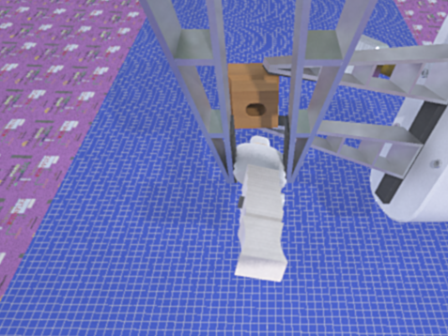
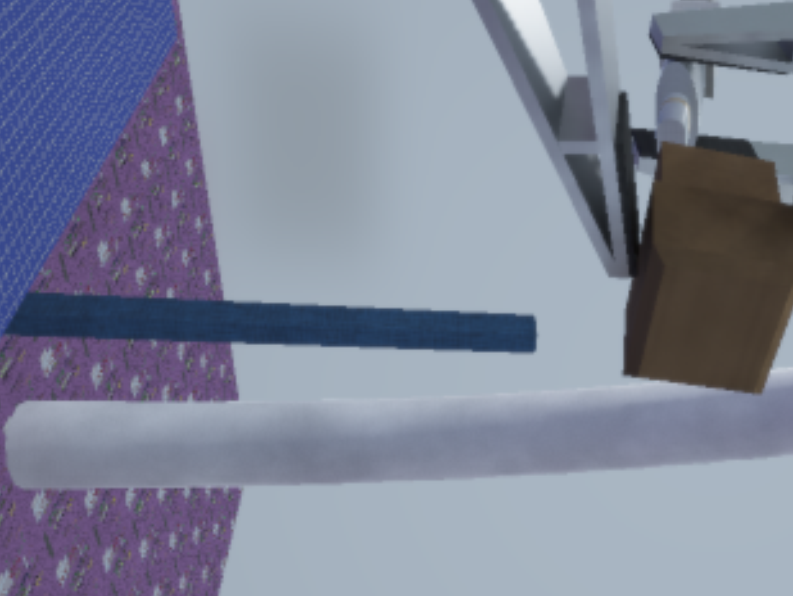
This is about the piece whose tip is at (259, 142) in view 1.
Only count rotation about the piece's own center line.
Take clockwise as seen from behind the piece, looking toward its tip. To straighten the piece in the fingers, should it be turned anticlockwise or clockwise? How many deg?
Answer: 13° anticlockwise
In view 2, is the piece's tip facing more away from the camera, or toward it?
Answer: Toward
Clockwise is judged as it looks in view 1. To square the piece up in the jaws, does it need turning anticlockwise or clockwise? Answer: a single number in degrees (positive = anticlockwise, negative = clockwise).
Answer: 13
